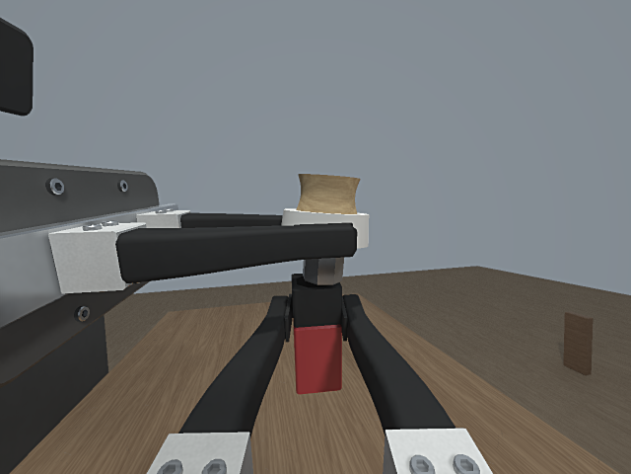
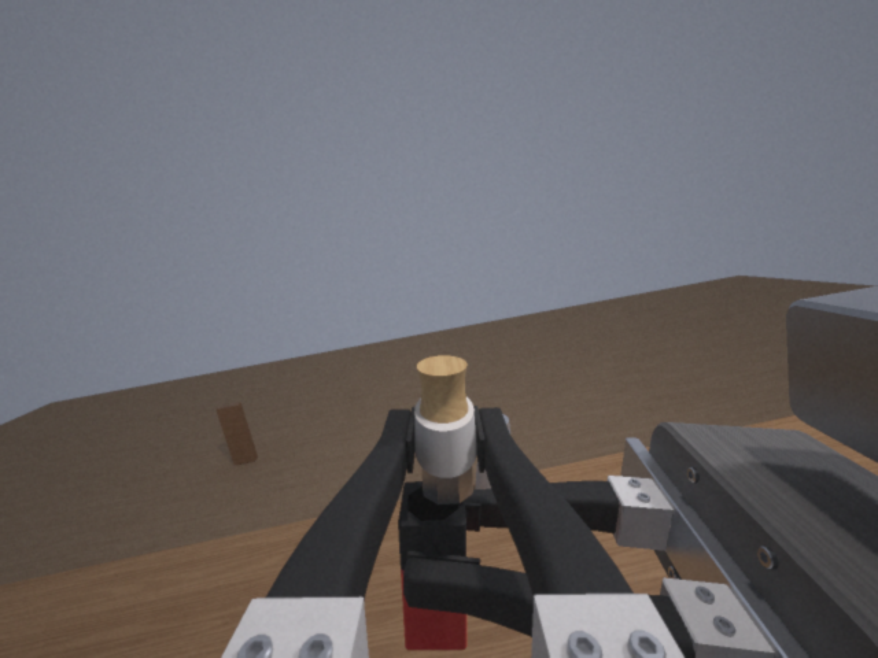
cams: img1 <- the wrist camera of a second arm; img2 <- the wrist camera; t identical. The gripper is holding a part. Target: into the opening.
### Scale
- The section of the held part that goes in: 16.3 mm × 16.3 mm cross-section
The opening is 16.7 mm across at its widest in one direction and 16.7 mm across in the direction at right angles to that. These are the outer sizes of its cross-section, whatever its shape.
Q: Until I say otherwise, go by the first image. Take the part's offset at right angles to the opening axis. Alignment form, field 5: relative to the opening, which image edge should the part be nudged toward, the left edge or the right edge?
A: Left edge

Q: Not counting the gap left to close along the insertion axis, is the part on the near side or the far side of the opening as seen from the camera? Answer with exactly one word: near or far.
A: near

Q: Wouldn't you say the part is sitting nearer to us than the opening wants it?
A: Yes

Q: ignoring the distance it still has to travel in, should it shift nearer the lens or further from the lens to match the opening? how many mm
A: further from the lens, 4.7 mm

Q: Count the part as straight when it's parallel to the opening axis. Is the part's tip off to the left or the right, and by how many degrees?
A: The left, 5°

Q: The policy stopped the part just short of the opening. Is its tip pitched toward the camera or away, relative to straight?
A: Its tip is pitched toward the camera.

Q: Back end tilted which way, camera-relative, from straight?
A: Away from the camera.
